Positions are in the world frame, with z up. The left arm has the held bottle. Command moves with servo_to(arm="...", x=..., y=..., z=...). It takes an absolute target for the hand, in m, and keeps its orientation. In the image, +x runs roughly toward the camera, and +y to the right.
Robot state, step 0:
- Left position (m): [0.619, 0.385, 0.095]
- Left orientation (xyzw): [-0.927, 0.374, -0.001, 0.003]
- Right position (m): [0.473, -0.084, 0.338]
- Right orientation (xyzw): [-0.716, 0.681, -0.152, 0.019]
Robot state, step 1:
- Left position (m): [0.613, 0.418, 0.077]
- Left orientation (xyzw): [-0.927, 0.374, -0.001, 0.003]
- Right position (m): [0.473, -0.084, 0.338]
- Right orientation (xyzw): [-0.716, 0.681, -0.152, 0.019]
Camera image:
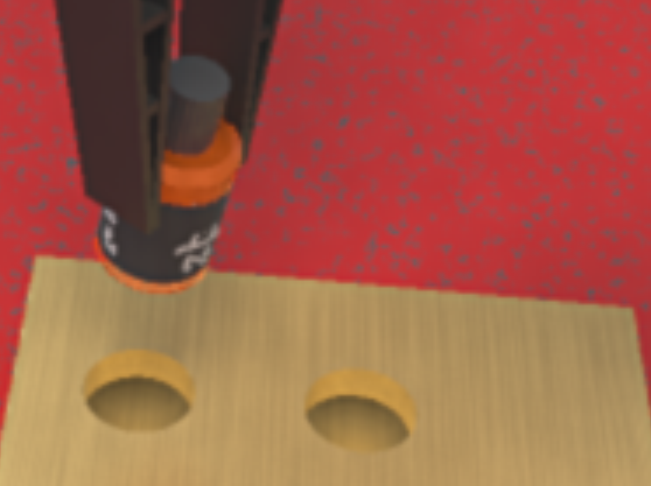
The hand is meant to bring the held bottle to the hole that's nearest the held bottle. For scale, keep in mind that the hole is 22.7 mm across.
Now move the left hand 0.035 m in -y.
servo_to(arm="left", x=0.613, y=0.383, z=0.077)

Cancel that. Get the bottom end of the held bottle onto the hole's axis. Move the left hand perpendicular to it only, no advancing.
servo_to(arm="left", x=0.613, y=0.417, z=0.077)
